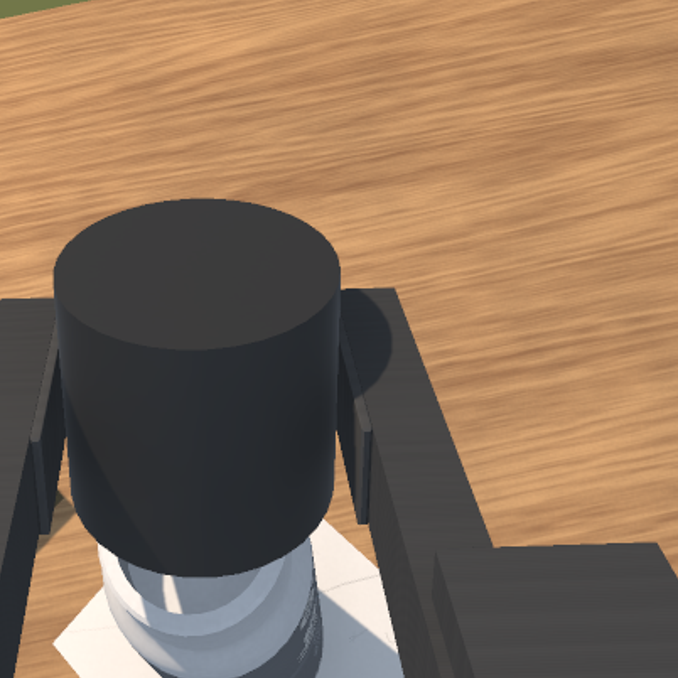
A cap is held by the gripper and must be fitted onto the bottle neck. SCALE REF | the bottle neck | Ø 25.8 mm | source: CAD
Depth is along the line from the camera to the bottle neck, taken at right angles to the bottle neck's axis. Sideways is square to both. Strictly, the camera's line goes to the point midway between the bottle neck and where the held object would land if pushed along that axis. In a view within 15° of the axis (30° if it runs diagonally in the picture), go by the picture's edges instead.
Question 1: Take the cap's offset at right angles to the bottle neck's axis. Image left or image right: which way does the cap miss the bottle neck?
Image right
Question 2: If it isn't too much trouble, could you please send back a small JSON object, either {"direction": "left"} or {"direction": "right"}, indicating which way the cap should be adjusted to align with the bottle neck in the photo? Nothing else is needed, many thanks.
{"direction": "left"}
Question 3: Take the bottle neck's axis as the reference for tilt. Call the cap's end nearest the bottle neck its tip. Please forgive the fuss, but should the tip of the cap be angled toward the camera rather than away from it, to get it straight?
No
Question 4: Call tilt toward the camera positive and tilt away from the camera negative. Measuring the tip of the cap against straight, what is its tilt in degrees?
+27°
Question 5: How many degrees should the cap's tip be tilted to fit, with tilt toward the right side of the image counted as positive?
17°
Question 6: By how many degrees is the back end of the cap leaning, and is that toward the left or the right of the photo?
17°, toward the right.
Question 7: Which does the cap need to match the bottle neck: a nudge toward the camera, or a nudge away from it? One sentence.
It needs a nudge toward the camera.
